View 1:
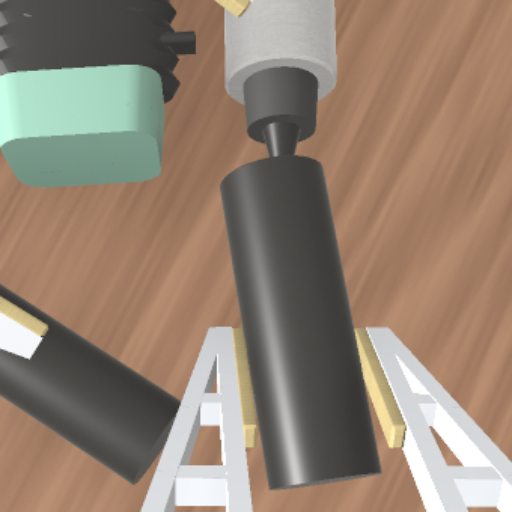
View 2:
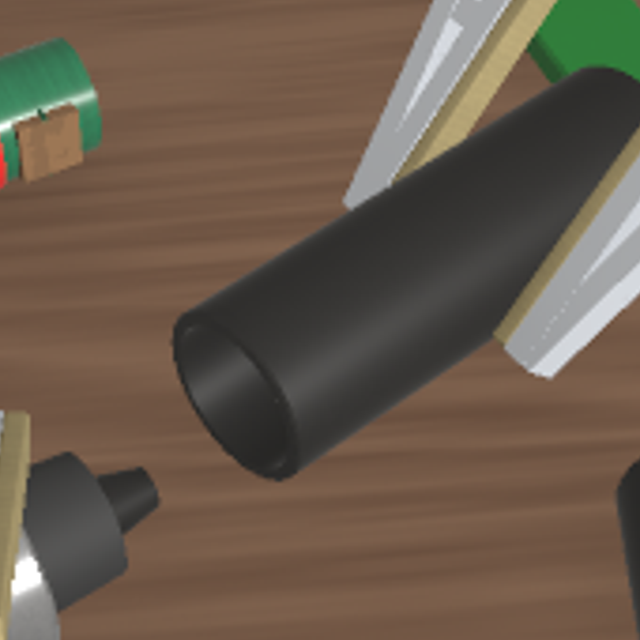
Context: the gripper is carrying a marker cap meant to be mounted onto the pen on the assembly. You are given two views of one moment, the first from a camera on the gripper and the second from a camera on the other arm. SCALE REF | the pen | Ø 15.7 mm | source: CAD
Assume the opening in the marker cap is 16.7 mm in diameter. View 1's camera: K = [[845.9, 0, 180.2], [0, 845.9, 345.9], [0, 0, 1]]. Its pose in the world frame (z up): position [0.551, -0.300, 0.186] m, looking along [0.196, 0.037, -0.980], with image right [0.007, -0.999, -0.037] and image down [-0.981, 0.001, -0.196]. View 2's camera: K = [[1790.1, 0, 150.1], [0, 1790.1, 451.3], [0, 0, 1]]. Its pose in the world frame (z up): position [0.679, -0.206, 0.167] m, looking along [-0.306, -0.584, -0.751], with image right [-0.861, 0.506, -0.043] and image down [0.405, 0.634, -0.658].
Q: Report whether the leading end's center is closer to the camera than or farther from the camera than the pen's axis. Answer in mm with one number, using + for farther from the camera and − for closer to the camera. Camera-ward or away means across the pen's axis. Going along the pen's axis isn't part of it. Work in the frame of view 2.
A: -11
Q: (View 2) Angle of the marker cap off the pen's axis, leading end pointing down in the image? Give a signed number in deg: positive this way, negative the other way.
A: +7
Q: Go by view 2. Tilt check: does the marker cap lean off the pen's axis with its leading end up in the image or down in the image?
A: Down
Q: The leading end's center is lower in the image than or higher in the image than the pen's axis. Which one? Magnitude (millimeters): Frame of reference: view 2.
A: Higher, 5 mm
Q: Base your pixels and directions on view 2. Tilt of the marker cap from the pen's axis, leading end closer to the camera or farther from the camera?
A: Closer
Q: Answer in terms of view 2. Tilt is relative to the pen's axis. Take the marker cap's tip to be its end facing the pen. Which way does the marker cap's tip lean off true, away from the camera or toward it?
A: Toward
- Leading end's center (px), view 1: (271, 178)
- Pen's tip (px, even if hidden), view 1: (281, 160)
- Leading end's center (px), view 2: (232, 398)
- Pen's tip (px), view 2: (148, 487)
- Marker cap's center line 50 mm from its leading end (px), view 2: (571, 177)
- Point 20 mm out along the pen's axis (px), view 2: (306, 411)
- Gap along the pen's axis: 9 mm
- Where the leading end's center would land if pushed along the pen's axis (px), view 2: (159, 432)
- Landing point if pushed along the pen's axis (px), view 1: (270, 136)
